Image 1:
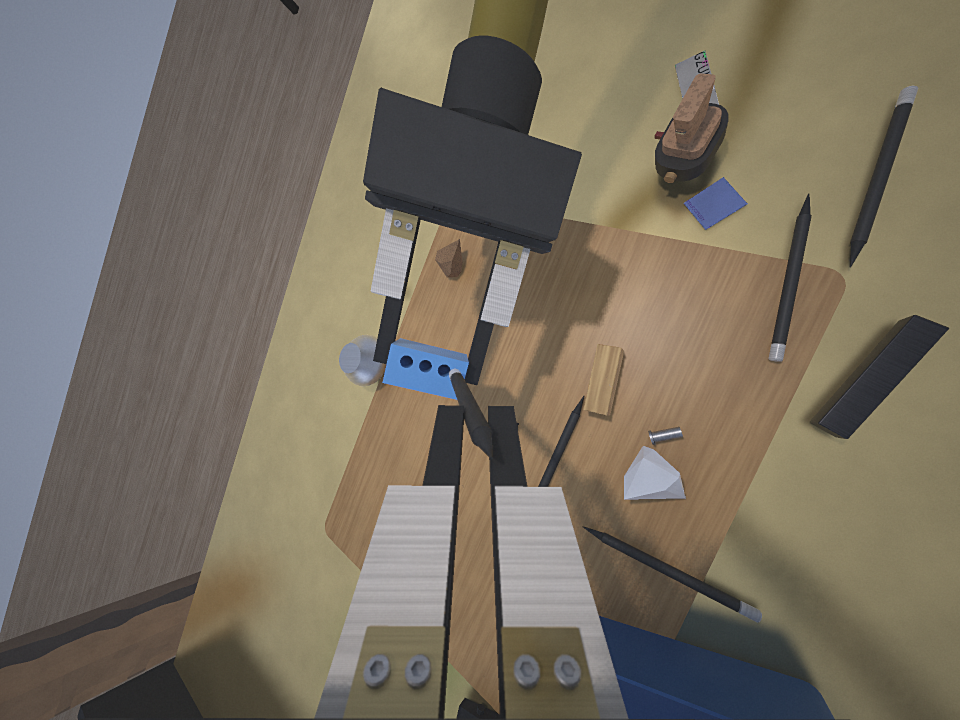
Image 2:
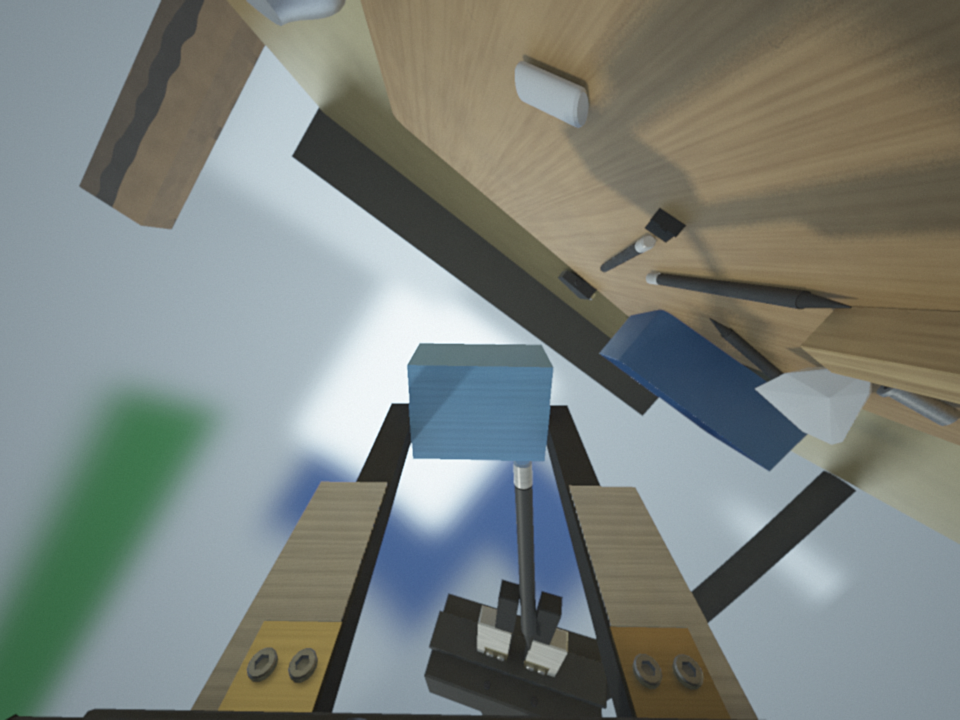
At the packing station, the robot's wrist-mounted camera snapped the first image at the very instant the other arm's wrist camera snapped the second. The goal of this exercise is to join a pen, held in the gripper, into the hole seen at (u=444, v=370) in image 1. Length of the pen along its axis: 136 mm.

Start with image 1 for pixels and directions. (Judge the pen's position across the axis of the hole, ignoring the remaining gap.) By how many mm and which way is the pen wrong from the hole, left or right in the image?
7.9 mm right
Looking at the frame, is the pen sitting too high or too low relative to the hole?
Too low
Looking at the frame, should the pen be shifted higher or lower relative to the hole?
Higher
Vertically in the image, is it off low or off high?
Low
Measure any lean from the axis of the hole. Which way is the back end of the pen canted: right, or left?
It's canted right.
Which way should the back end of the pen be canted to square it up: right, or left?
It should be canted left.
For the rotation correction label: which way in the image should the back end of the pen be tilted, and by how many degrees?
Left, 5.1°
